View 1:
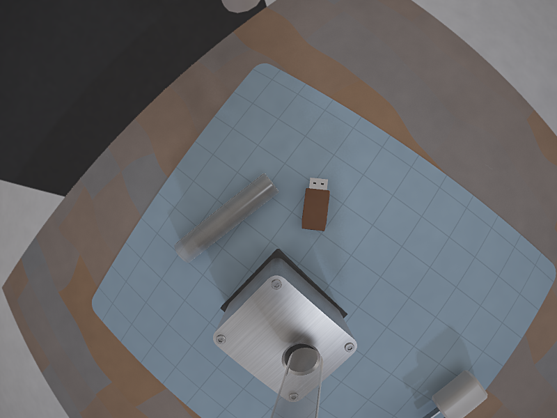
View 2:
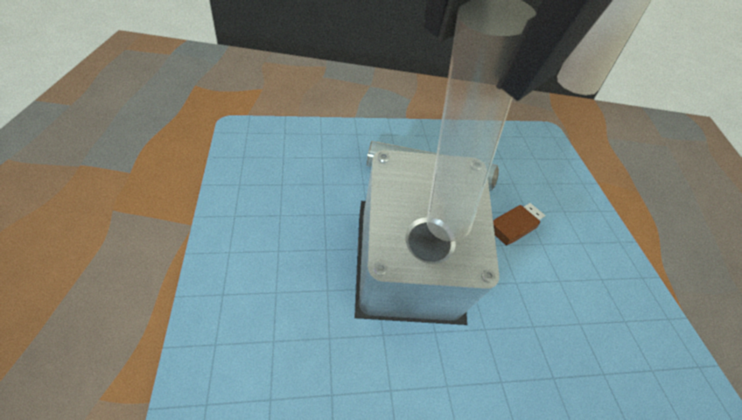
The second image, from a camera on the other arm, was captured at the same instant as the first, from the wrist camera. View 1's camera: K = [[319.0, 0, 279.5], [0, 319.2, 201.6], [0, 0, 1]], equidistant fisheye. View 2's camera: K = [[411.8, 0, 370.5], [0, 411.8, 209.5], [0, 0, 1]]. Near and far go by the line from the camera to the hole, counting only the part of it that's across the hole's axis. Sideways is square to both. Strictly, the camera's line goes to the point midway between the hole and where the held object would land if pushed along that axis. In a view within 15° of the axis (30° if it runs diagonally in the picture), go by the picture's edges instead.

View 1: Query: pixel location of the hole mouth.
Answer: [301, 359]

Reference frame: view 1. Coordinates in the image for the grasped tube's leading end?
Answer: [306, 361]

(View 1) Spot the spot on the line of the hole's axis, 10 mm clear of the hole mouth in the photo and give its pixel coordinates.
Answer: [302, 367]

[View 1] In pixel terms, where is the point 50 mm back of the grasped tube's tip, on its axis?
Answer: [294, 414]

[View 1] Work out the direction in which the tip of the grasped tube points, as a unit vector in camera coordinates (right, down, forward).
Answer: [0.17, -0.01, 0.99]

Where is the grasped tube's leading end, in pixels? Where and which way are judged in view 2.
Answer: [448, 223]

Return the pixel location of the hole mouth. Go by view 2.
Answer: [430, 240]

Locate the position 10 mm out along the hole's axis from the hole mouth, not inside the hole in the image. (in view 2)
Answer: [435, 230]

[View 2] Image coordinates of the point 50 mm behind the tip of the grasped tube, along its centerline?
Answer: [467, 141]

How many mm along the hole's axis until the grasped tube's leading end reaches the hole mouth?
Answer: 13.2 mm

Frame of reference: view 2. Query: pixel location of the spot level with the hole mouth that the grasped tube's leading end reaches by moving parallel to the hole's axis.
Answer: [441, 236]

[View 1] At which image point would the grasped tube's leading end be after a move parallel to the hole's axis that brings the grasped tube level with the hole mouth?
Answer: [304, 351]

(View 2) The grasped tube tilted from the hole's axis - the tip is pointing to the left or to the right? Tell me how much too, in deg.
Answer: right, 9 degrees

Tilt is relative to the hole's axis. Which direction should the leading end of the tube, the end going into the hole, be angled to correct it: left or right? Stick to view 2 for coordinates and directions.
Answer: left

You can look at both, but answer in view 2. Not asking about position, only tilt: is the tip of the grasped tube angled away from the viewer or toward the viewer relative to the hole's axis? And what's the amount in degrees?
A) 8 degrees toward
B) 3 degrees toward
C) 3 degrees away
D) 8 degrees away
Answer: B

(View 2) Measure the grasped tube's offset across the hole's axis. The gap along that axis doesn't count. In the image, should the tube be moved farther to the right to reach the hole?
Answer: No

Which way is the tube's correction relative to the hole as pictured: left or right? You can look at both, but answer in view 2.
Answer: Left

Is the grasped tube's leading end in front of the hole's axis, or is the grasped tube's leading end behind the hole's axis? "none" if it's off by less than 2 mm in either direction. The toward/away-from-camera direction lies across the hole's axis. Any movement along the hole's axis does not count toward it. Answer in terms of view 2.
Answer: behind

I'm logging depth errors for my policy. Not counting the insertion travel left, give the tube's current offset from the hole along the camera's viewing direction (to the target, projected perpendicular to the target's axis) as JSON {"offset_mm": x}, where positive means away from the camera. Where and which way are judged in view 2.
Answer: {"offset_mm": 4.6}
